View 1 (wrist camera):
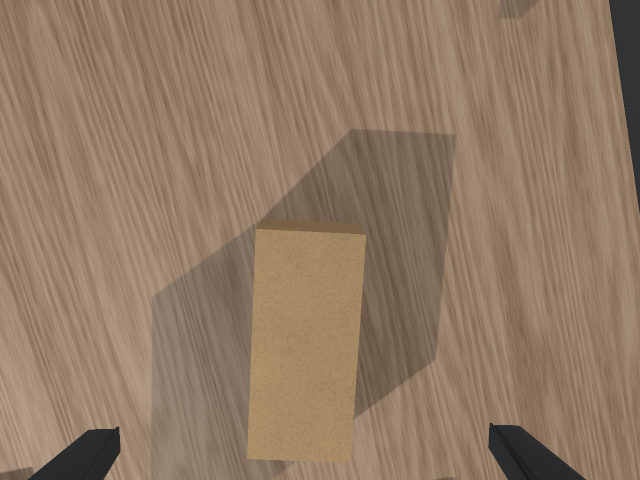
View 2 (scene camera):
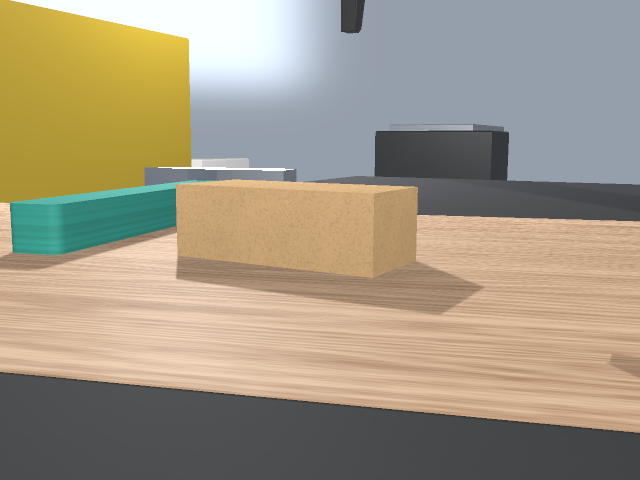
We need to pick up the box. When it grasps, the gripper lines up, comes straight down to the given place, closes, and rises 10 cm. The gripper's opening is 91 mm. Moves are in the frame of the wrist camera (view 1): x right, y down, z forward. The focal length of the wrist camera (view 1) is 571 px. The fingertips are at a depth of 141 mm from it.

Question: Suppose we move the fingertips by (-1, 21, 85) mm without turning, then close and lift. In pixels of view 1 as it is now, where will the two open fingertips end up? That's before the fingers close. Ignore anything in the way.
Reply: (193, 415) and (423, 413)

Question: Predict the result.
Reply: It's held firmly, and lifts cleanly.
